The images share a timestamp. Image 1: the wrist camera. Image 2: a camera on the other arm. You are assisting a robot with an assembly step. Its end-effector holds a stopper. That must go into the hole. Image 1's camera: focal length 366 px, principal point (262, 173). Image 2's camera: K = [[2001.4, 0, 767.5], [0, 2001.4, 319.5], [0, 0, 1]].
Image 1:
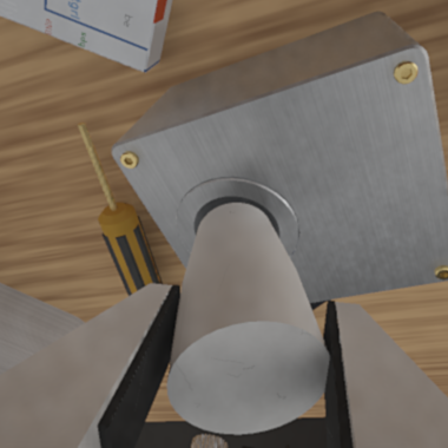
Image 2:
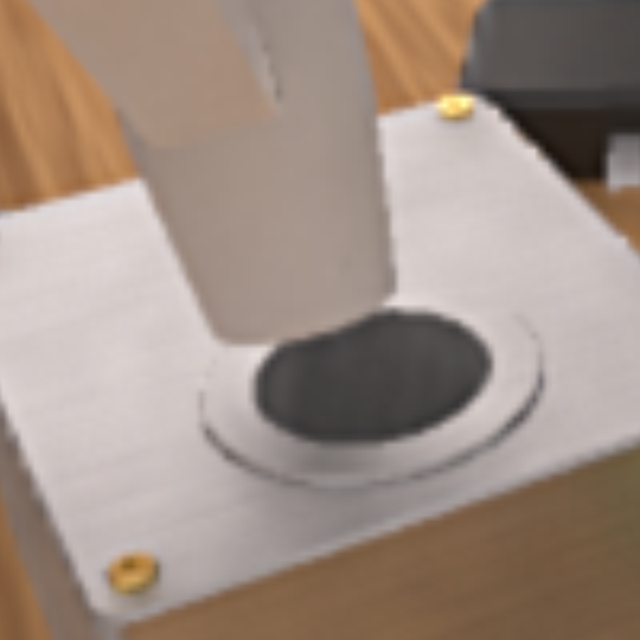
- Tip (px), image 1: (235, 235)
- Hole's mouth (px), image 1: (236, 231)
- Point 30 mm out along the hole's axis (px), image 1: (215, 313)
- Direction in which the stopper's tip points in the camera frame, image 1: [-0.13, -0.42, 0.90]
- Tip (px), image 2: (304, 307)
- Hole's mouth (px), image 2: (373, 373)
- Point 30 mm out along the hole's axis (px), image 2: (337, 141)
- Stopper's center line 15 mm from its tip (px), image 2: (269, 180)
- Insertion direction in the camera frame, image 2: [0.02, 0.83, 0.55]
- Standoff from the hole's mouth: 9 mm
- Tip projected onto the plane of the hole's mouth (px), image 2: (316, 372)
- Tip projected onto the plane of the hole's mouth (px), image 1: (240, 215)
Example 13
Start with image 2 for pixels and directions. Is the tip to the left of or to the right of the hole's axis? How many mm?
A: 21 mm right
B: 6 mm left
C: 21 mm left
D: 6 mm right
B
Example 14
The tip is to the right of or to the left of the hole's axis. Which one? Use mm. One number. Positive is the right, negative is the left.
-6
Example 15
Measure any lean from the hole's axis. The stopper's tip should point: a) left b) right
a
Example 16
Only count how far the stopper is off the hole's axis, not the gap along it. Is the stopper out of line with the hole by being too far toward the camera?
No
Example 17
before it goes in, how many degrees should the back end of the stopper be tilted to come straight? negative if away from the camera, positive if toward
+15°
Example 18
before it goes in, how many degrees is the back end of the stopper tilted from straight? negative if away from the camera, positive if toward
-15°
